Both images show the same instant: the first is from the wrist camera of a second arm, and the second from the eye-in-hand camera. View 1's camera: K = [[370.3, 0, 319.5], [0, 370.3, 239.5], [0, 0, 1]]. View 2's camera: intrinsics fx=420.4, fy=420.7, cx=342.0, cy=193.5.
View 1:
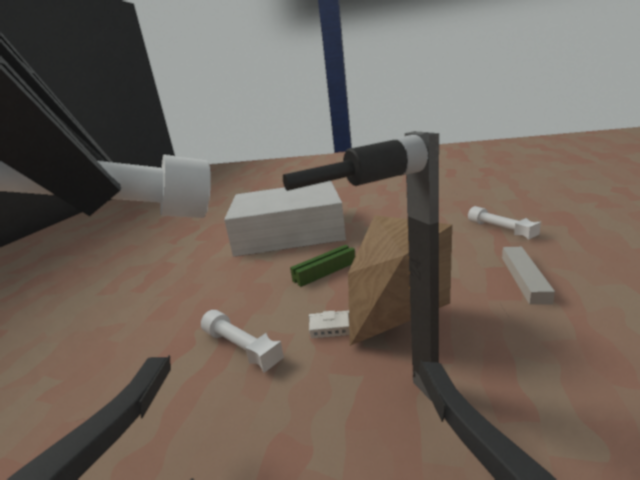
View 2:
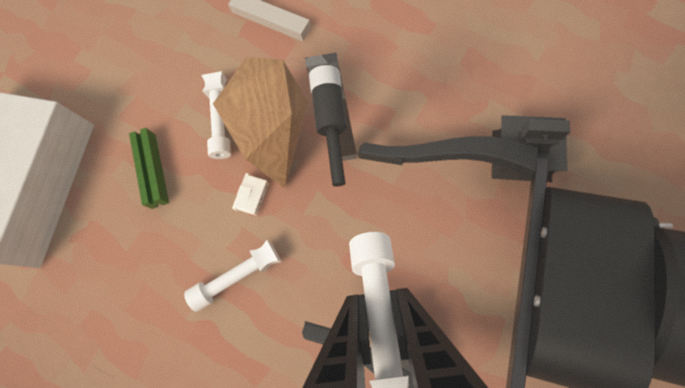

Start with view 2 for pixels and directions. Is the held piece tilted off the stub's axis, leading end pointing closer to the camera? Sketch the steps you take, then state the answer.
If it were straight, the held piece would be seen about 81° from end-on
It's seen about 63° from end-on
Its rear end leans 81 - 63 = 18° closer to the camera, so its leading end points farther from the camera
Answer: No
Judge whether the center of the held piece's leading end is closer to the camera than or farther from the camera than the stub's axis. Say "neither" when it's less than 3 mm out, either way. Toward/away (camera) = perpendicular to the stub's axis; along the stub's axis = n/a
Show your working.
View 2: leading end at [369, 241], stub at [339, 184]
View 1: leading end at [205, 189], stub at [285, 182]
Let g be the gap along the axis, d the offset away from view 2's camera, and s the offset to the right in view 2
s ≈ 8.6 mm
In view 2 it looks 22.1 mm out along the axis: 0.96 g + 0.29 d - 0.01 s = 22.1
In view 1 it looks -2.8 mm across the axis (down is positive): 0.96 d + 0.28 s = -2.8
Solving: g = 24.7 mm, d = -5.4 mm
Answer: Closer
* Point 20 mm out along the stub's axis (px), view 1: [221, 197]
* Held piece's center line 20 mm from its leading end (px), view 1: [119, 181]
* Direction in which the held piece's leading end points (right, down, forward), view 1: [0.89, 0.04, 0.45]
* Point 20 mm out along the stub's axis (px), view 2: [345, 234]
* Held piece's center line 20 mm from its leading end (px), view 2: [377, 293]
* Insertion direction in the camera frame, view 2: [-0.13, -0.96, 0.27]
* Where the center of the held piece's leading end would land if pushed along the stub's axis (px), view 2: [360, 177]
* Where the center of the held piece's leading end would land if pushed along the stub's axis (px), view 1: [293, 170]
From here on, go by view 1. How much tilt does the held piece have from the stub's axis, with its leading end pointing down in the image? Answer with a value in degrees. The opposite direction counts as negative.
18
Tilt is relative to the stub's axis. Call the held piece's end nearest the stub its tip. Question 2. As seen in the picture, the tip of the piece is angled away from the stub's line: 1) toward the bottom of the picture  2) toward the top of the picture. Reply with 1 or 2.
1
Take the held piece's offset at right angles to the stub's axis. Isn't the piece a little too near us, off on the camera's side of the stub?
Yes
